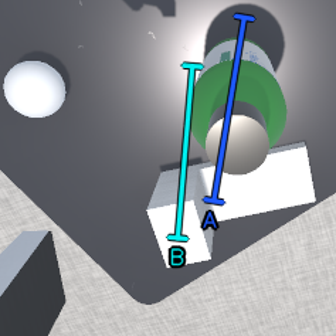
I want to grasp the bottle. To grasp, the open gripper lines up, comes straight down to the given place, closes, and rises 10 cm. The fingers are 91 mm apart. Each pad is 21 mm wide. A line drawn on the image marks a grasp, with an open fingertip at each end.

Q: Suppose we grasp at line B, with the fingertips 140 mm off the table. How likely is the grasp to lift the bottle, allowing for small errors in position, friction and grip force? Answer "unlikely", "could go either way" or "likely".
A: unlikely
